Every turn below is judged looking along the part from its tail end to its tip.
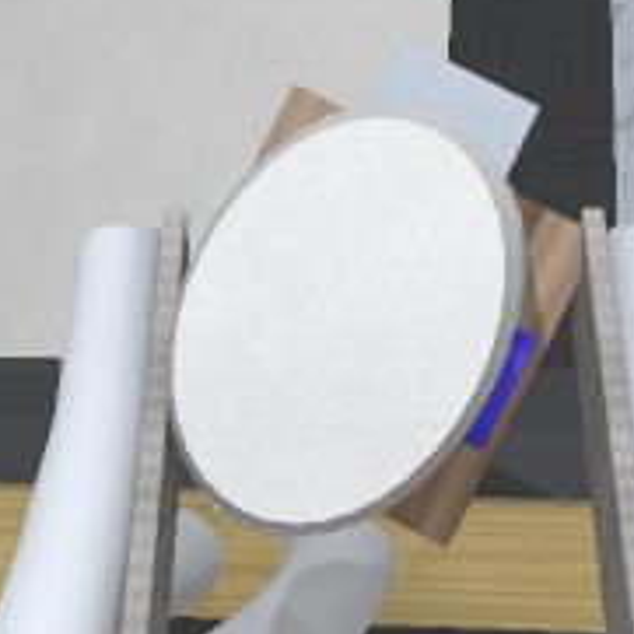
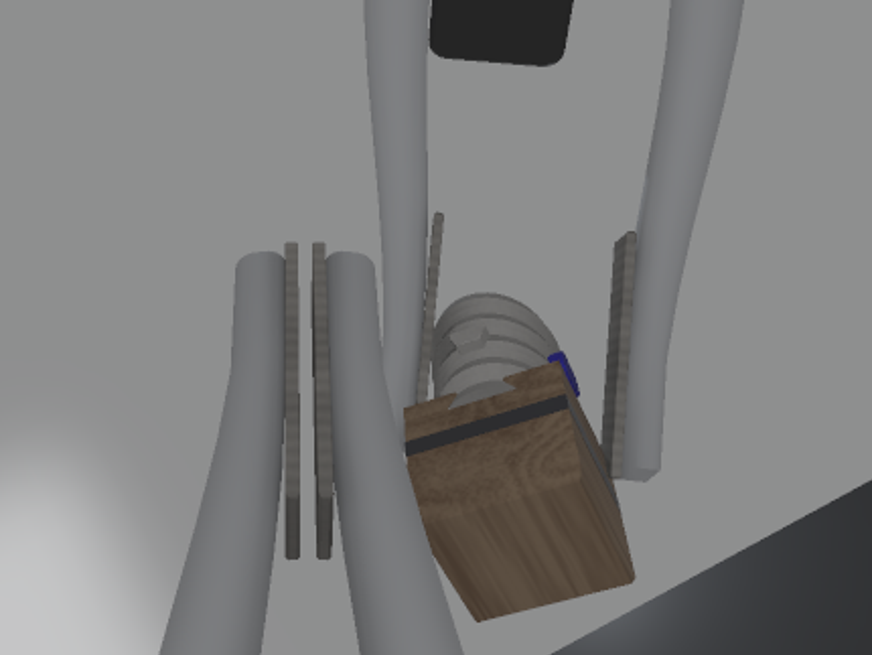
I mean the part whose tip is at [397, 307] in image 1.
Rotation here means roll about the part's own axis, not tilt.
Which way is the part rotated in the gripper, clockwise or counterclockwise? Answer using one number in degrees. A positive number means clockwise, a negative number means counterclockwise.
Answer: 27

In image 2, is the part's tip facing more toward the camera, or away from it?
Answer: toward
